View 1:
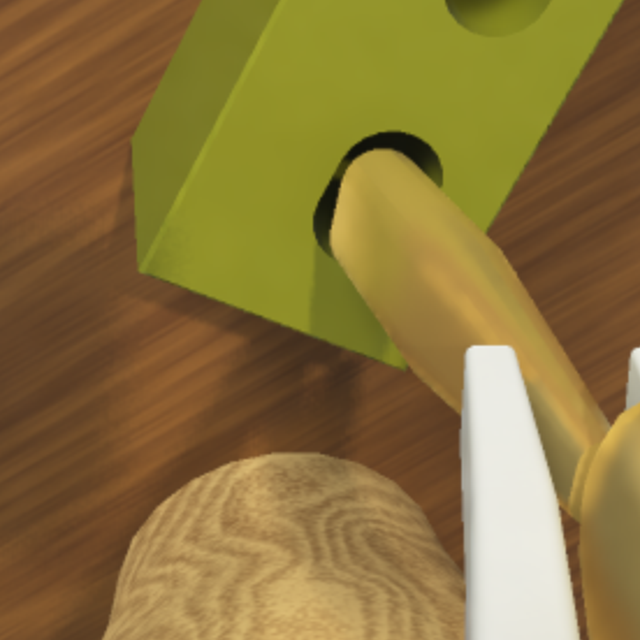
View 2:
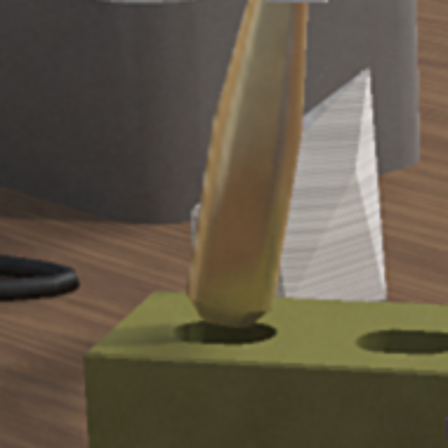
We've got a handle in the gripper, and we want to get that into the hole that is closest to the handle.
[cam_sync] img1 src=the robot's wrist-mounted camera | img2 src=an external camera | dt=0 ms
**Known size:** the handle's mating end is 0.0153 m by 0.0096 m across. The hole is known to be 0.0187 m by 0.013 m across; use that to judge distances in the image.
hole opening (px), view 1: (377, 200)
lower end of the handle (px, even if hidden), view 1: (366, 202)
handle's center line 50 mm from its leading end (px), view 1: (508, 373)
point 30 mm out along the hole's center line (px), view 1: (426, 340)
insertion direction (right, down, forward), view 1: [-0.10, -0.35, 0.93]
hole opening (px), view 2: (223, 332)
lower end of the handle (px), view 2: (226, 319)
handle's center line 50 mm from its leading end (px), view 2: (271, 44)
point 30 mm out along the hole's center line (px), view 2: (215, 164)
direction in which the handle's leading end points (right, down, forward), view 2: [-0.19, 0.93, 0.33]
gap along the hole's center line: 2 mm
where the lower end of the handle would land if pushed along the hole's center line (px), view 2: (226, 329)
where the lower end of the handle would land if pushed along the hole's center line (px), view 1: (364, 195)
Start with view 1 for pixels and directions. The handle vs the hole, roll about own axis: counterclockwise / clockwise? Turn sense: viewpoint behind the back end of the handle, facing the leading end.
counterclockwise
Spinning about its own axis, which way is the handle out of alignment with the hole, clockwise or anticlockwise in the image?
It's out anticlockwise.
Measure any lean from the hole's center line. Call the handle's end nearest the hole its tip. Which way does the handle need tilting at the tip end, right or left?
Right
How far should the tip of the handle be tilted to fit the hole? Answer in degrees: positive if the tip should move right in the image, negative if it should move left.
+8°
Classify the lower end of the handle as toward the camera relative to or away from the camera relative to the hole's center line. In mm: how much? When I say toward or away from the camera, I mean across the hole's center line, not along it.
toward, 1 mm
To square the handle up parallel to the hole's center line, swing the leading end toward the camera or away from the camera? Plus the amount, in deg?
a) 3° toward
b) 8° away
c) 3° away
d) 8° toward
d
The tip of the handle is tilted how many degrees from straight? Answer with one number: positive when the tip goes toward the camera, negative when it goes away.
-8°
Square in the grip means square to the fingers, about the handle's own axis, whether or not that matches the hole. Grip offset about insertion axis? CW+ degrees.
+11°
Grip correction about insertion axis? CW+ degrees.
-11°
